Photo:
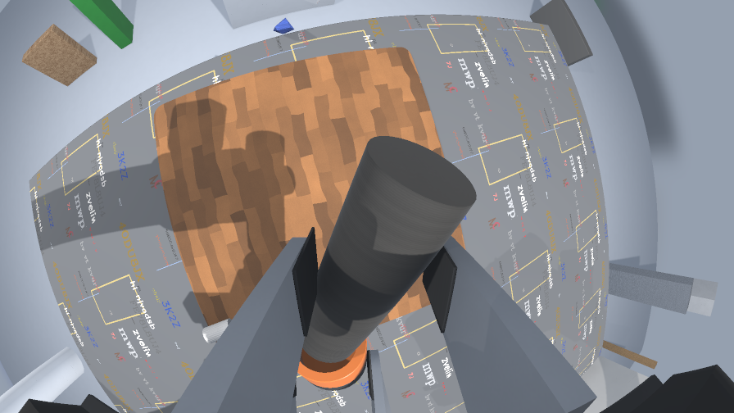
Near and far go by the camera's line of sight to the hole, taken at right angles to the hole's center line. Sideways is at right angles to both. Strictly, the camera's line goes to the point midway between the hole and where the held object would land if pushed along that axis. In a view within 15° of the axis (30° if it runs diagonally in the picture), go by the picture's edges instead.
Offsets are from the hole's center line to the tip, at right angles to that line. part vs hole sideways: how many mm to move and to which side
3.2 mm, left
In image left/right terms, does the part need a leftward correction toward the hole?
Yes
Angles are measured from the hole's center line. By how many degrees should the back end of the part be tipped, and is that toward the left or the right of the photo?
20.9°, toward the left.
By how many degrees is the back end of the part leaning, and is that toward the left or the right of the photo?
20.9°, toward the right.
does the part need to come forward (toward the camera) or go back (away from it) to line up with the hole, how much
forward, 1.1 mm
